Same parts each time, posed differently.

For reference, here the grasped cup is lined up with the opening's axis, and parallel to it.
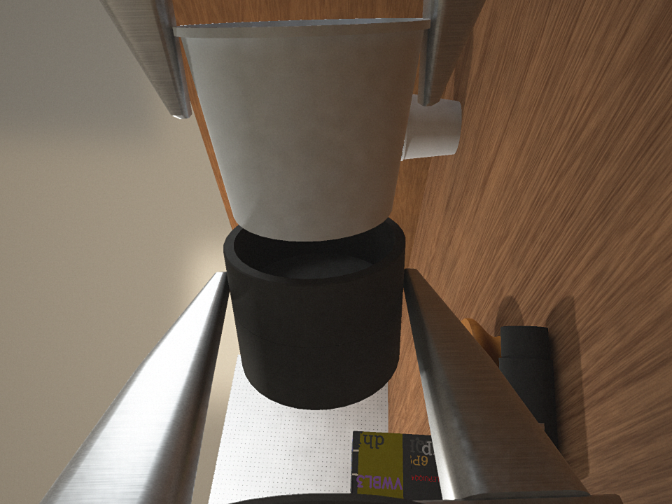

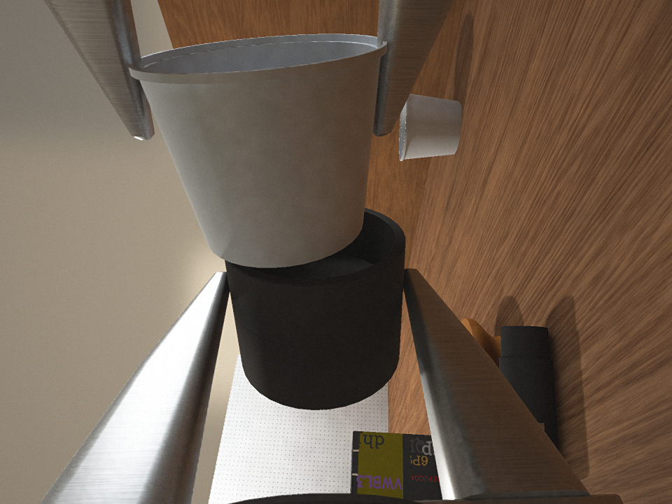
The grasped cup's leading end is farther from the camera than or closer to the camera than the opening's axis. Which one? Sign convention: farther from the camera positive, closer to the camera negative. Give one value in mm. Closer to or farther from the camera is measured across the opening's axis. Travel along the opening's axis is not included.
-0.3
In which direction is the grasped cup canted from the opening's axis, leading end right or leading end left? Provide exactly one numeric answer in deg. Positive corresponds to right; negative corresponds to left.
3
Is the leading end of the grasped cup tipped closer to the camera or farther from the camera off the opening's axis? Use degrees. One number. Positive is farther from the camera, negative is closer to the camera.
3
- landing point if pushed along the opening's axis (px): [286, 238]
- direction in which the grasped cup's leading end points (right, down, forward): [0.06, 0.85, 0.52]

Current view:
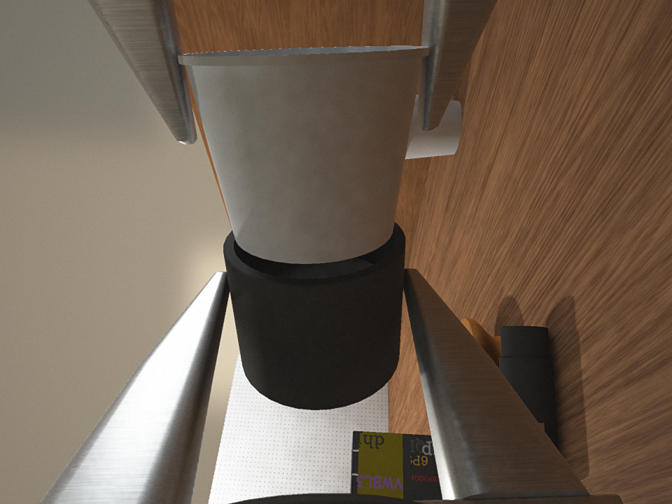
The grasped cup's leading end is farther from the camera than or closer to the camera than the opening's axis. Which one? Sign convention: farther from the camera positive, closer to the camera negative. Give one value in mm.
-2.7
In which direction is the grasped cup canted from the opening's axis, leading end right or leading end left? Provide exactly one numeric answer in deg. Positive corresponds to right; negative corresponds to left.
0
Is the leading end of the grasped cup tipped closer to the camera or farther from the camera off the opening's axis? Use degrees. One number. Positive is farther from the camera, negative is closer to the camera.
-3
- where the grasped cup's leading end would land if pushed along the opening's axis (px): [314, 240]
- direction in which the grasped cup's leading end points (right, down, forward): [0.03, 0.90, 0.43]

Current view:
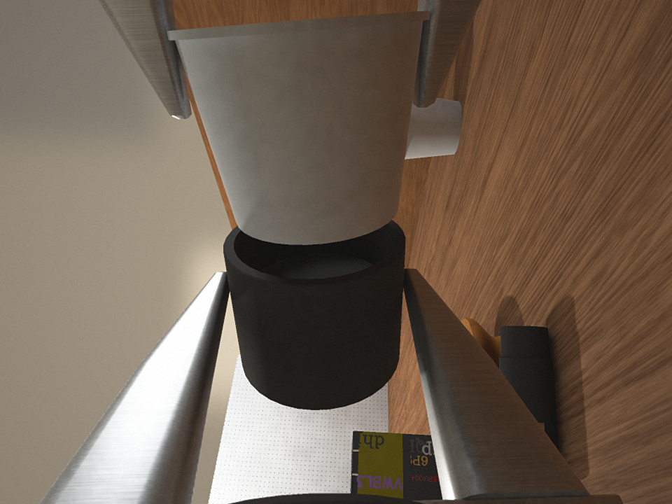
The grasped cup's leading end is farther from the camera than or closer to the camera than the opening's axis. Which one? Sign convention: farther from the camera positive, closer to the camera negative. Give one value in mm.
-3.7
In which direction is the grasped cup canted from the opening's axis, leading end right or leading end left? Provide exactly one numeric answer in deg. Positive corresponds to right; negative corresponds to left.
2
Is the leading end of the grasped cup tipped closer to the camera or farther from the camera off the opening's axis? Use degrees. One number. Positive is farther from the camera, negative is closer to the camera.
-1
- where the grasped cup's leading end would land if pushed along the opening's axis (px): [318, 241]
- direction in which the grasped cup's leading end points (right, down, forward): [0.07, 0.89, 0.46]

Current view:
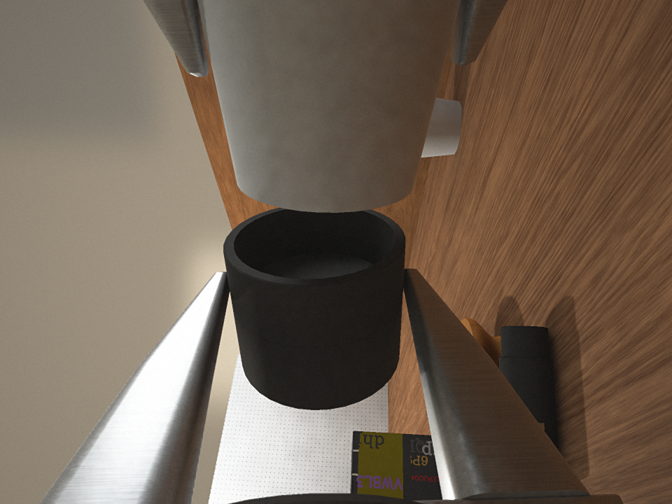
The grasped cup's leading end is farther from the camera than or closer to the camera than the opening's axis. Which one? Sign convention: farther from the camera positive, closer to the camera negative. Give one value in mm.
-9.5
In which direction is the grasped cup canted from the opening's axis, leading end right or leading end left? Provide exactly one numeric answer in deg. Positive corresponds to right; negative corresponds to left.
-3
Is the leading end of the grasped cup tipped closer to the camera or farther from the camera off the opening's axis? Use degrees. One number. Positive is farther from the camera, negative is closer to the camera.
-1
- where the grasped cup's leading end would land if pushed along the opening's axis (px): [328, 248]
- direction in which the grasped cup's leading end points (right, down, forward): [-0.03, 0.88, 0.47]

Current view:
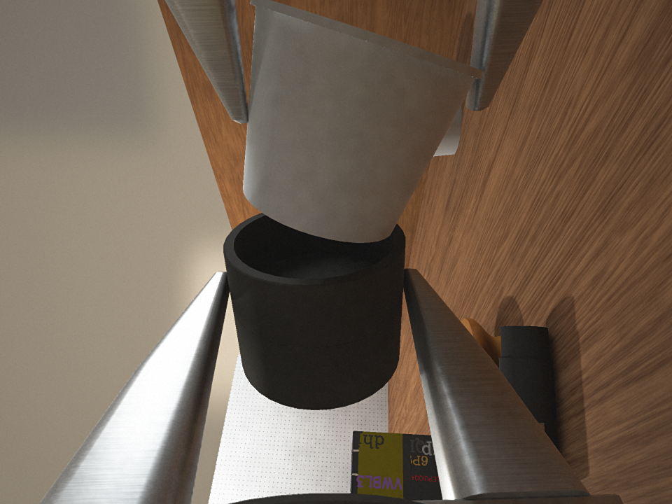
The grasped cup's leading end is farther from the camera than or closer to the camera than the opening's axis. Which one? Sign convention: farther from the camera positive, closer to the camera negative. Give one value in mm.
3.2
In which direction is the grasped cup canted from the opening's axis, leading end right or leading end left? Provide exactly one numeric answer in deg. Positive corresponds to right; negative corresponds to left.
-18
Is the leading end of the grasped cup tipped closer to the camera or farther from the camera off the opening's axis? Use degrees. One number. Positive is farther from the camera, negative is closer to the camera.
-2
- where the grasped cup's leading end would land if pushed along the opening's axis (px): [321, 232]
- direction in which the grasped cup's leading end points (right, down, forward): [-0.28, 0.86, 0.42]

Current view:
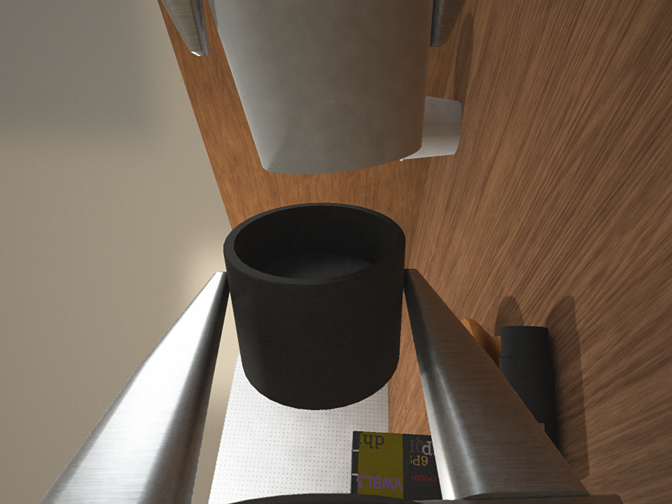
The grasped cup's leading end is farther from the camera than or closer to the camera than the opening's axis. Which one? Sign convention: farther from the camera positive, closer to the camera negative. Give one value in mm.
6.8
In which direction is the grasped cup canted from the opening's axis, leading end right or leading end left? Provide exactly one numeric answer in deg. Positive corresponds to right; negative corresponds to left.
6
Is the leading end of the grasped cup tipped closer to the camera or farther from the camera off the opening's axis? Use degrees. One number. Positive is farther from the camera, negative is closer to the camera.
-5
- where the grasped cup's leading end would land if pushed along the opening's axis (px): [342, 227]
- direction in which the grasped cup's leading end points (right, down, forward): [0.12, 0.91, 0.40]

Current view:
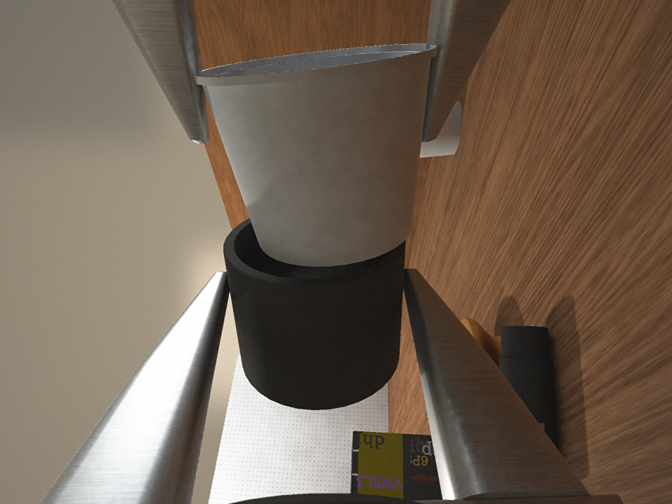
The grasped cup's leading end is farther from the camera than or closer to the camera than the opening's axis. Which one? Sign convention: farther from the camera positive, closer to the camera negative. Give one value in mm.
0.6
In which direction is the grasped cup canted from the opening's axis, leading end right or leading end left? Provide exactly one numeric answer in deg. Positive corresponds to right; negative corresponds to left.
4
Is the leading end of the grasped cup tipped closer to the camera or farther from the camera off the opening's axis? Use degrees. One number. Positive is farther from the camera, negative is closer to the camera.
-1
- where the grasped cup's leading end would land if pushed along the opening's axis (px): [334, 234]
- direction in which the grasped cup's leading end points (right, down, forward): [0.10, 0.88, 0.46]
